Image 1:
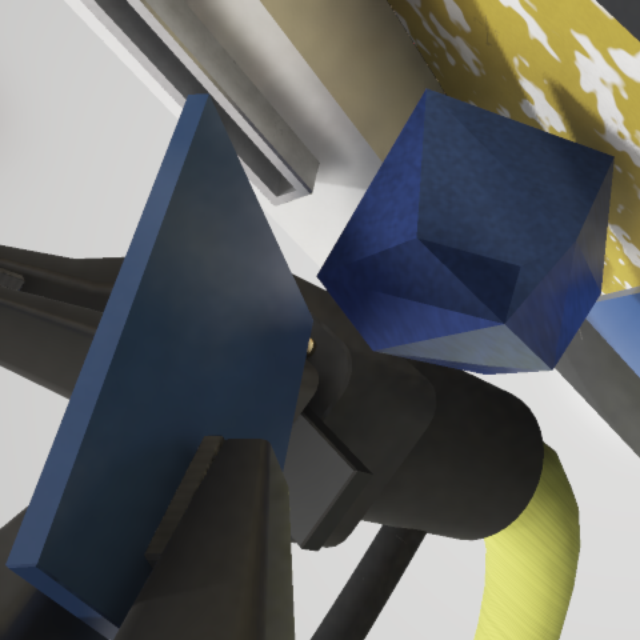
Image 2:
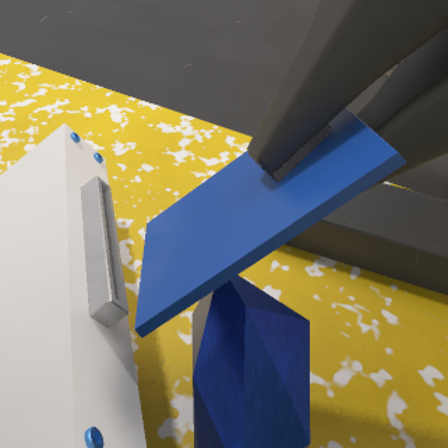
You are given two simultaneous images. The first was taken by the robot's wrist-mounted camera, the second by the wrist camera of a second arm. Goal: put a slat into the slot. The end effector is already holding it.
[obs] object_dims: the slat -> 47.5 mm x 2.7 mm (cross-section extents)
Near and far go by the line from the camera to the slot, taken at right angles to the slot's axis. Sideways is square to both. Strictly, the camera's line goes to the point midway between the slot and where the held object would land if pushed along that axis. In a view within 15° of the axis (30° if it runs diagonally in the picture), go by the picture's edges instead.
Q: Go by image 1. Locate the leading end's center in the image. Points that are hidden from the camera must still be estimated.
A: (259, 222)
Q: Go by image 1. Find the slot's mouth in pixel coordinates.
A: (178, 75)
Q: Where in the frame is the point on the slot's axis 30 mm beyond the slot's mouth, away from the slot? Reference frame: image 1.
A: (118, 223)
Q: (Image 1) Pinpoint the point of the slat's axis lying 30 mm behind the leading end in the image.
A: (217, 379)
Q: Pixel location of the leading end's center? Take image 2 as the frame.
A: (144, 271)
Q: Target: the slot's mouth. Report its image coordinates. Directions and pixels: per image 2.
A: (111, 234)
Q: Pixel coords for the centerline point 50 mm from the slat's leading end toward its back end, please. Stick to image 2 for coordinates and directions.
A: (300, 162)
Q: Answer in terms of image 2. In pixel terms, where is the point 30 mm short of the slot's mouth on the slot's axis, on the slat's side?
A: (187, 178)
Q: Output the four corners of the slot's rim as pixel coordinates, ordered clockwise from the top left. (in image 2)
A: (100, 180), (108, 187), (124, 304), (115, 298)
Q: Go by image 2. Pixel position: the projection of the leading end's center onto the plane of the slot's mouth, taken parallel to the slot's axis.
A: (117, 290)
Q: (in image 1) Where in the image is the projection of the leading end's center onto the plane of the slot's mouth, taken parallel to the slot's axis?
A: (271, 180)
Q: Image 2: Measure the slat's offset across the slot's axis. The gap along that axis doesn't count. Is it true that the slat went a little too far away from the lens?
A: No
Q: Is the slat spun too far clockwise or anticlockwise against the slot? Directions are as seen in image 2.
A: clockwise
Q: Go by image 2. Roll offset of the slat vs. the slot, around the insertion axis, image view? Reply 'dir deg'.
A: cw 19
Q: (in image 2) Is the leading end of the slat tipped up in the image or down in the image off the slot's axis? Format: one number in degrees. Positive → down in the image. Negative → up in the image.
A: 0
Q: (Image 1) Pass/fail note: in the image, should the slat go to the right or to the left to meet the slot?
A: To the left
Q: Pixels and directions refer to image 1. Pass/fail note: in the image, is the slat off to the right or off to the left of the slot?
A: Off to the right
